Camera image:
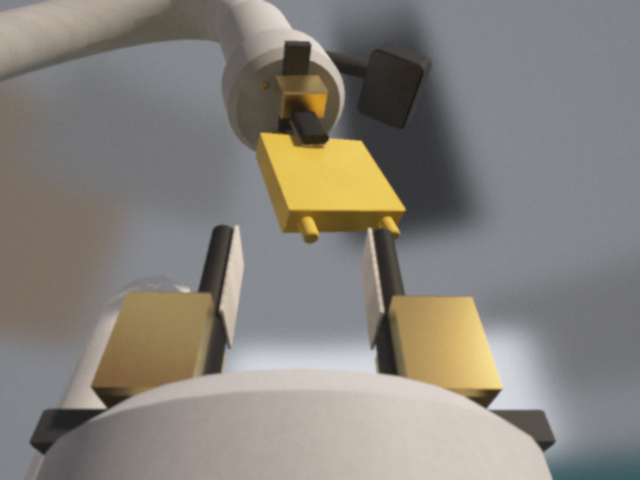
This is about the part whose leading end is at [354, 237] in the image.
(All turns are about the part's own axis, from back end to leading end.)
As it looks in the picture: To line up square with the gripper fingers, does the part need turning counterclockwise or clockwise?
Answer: counterclockwise
